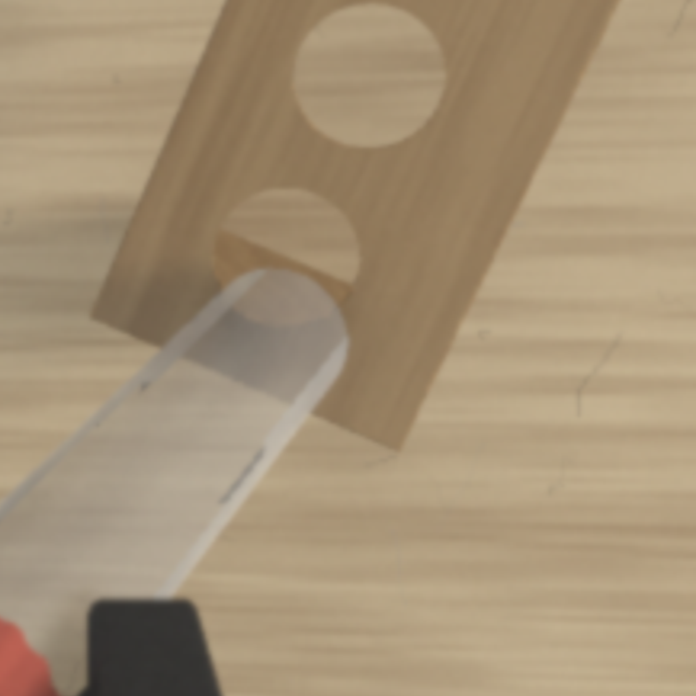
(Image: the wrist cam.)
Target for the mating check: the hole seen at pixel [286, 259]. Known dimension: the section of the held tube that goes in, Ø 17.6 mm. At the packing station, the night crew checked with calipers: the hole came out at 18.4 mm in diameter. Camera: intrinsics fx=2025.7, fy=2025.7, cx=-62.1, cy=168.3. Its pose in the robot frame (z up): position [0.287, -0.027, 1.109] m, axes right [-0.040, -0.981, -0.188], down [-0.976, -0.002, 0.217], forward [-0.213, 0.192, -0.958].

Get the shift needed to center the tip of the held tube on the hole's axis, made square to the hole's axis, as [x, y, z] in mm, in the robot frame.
[8.9, -0.8, 0.0]

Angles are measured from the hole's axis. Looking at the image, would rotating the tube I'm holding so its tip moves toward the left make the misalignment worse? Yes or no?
No

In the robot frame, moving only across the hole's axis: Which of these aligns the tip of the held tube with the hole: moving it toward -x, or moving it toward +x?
+x

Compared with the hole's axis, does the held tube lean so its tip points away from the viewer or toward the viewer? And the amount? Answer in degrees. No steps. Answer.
1 deg toward

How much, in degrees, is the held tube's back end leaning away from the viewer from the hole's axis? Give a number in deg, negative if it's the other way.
1

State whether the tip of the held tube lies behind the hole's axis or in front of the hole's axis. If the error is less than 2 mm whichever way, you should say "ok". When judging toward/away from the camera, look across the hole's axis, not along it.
behind

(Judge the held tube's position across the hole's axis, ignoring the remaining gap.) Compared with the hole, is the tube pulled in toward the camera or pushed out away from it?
Pushed out
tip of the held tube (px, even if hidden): (279, 334)
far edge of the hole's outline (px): (279, 328)
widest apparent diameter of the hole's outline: 147 px
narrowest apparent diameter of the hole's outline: 139 px
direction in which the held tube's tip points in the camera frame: [0.40, -0.21, 0.89]
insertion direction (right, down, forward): [0.19, -0.22, 0.96]
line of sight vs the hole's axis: 15 deg
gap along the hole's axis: 3 mm
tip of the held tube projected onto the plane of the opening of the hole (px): (280, 326)
